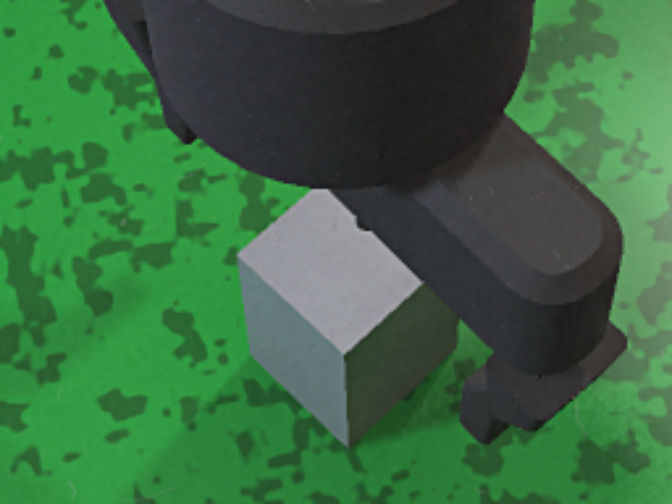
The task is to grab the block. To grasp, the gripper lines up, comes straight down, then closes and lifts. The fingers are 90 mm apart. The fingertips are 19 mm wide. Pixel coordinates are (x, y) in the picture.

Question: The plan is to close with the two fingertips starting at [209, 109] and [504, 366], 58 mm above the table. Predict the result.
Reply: The fingers miss it, and close on air.
